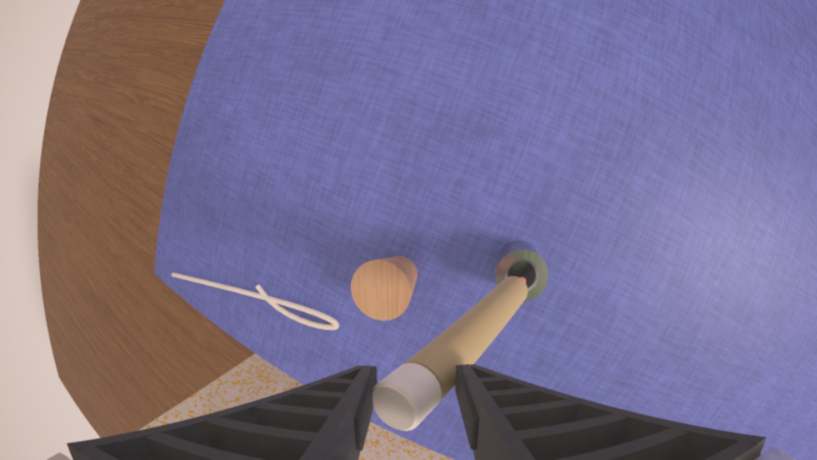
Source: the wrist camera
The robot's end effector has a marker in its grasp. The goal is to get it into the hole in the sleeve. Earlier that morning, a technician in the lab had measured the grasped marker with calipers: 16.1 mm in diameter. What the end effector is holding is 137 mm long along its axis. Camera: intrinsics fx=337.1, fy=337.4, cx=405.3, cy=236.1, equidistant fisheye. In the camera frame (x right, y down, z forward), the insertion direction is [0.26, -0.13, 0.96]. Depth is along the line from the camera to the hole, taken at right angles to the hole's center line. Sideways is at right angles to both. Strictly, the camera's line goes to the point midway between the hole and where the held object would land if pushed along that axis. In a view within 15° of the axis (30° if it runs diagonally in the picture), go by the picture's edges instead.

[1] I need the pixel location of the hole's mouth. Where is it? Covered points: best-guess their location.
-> (522, 276)
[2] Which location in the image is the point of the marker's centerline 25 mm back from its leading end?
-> (513, 290)
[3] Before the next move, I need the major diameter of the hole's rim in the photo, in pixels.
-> 29 px
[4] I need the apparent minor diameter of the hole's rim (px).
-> 28 px
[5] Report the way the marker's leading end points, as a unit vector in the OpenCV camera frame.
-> [0.55, -0.15, 0.82]
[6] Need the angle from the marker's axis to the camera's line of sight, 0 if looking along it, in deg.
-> 21 degrees
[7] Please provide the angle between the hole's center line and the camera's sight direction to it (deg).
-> 15 degrees
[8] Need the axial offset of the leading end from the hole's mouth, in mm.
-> 5 mm
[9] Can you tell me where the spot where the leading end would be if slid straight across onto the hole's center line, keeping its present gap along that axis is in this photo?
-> (522, 278)
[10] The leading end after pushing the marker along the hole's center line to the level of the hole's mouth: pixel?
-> (523, 276)
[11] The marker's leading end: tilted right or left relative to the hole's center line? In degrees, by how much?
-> Right, 18 degrees
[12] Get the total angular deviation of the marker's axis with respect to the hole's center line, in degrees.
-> 19 degrees
